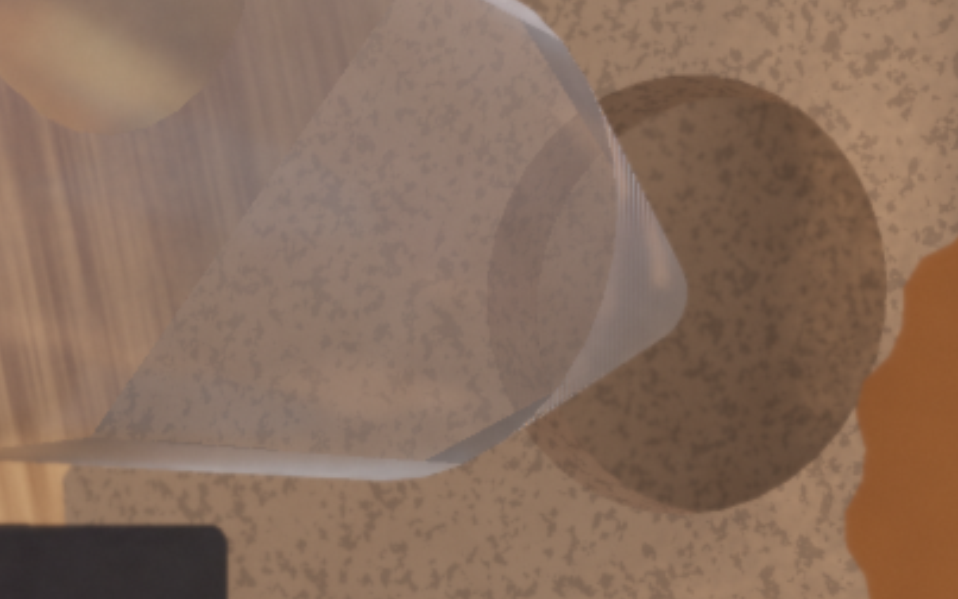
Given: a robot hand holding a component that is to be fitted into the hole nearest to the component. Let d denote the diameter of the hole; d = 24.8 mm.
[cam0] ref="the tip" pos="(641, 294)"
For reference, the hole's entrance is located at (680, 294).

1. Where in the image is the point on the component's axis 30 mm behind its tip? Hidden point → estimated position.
(194, 168)
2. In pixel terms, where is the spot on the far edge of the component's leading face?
(599, 283)
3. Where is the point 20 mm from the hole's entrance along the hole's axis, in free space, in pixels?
(448, 232)
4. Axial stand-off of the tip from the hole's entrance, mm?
1.8 mm
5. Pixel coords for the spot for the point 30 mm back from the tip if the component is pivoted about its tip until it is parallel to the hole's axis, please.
(206, 183)
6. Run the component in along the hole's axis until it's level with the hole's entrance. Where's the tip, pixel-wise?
(658, 298)
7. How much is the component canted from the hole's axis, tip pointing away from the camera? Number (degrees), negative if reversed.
-1
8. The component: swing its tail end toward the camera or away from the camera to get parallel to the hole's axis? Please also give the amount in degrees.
Toward, 1°
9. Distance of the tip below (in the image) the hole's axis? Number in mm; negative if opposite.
+0.5
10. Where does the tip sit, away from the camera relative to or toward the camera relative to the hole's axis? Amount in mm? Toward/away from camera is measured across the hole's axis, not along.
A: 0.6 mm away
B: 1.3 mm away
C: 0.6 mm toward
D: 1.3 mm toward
B
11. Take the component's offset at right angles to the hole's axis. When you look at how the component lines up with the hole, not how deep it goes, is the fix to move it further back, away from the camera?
No
